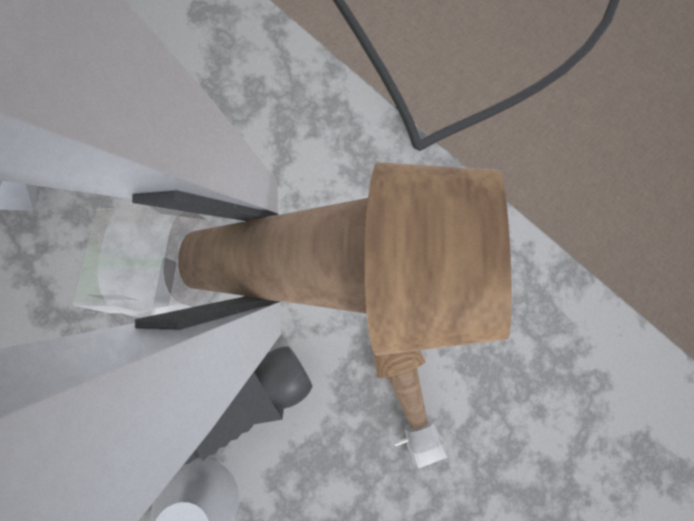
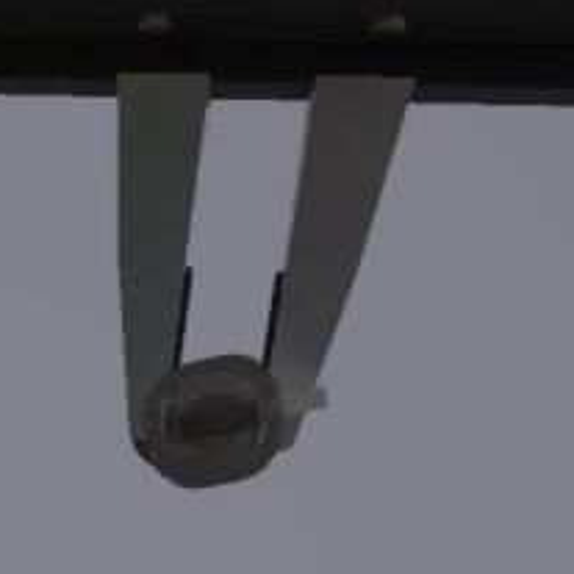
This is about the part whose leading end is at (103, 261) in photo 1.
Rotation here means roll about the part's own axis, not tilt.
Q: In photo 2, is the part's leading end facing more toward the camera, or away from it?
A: toward
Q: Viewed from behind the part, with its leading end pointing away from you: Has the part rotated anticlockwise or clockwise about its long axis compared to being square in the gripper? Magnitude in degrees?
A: clockwise, 17.4°
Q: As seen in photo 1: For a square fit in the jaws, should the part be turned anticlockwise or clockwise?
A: anticlockwise
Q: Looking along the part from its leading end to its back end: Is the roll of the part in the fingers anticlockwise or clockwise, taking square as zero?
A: anticlockwise
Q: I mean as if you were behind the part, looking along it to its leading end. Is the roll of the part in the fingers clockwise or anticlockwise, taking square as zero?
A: clockwise
